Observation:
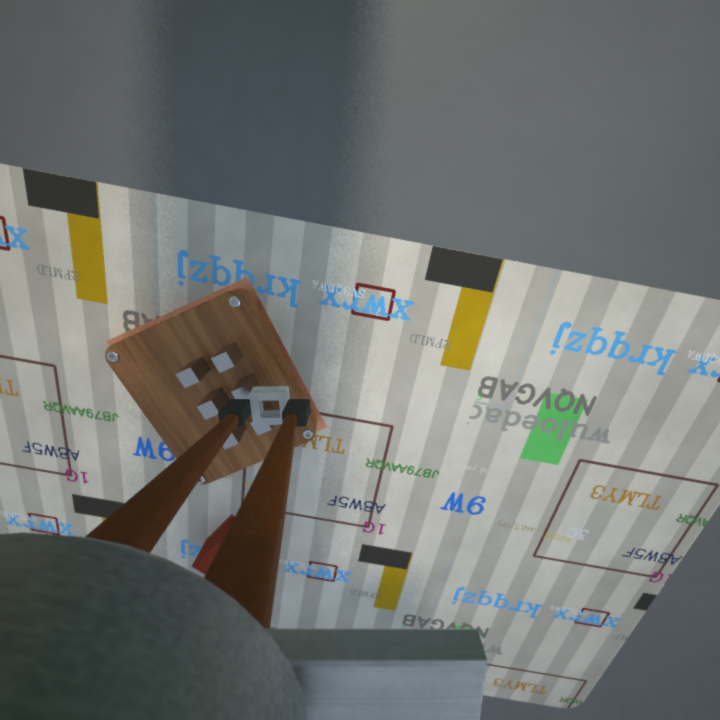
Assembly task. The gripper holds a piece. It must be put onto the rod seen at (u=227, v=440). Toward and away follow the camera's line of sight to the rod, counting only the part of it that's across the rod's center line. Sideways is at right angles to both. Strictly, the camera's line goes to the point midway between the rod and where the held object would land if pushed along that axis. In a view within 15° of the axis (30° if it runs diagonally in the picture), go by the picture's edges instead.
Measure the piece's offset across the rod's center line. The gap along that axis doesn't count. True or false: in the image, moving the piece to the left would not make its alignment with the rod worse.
True
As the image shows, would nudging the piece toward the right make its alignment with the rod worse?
Yes
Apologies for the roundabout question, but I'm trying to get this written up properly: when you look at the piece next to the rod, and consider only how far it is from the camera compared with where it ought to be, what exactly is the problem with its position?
It's too close to the camera
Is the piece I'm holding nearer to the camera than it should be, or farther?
It's nearer than it should be.
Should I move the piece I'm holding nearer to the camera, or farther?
I should move it farther.
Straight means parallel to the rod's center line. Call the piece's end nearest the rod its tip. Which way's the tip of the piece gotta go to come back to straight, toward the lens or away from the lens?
Away
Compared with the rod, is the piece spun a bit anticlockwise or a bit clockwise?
clockwise
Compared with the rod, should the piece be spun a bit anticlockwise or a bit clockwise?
anticlockwise
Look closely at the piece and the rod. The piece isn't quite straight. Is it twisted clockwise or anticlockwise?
clockwise
